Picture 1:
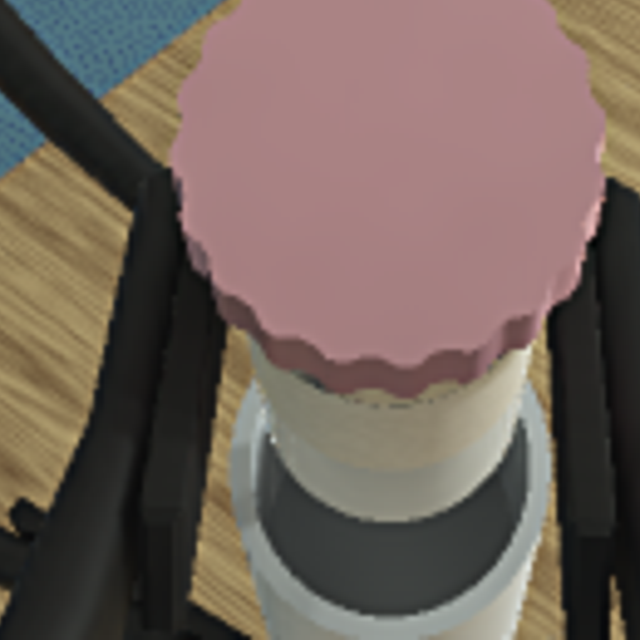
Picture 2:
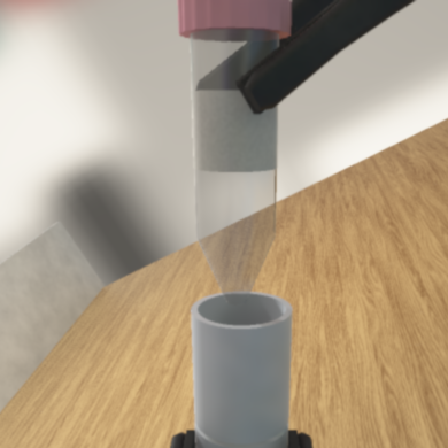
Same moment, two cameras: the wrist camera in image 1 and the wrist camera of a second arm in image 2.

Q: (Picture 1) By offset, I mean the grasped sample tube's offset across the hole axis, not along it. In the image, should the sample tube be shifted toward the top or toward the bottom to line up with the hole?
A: Toward the bottom
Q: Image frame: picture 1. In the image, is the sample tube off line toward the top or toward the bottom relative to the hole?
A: Toward the top
